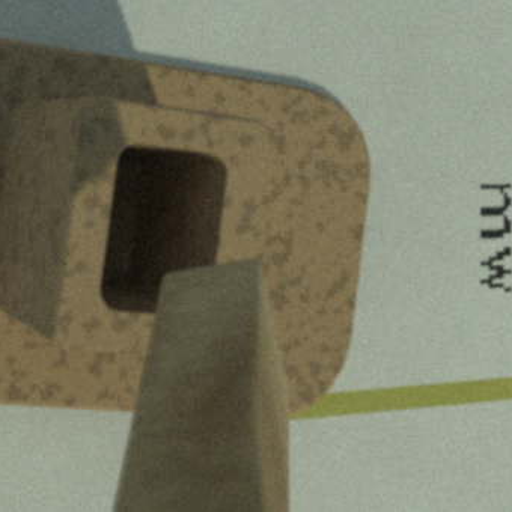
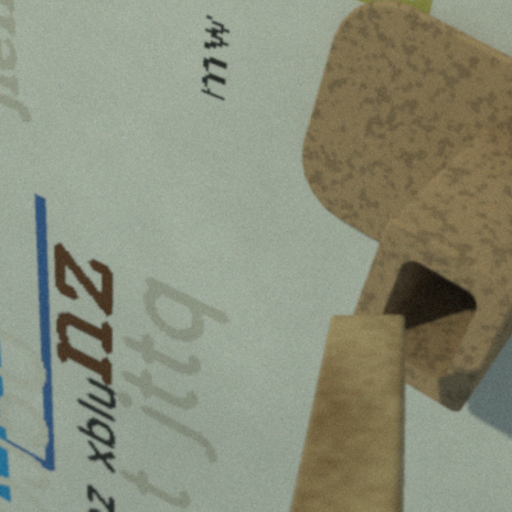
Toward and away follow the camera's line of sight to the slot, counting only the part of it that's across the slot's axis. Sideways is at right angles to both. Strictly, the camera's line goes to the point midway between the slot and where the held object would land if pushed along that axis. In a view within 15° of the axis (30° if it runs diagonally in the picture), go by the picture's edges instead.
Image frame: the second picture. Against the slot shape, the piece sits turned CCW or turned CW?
CCW
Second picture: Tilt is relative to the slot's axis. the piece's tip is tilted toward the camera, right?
no
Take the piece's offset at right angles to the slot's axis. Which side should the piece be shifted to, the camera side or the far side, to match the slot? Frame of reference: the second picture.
The far side, 8 mm.
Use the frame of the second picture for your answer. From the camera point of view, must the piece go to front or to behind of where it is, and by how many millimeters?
To behind, 8 mm
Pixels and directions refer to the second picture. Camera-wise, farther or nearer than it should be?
Nearer
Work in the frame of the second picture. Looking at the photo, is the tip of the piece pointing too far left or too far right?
It's pointing too far left.
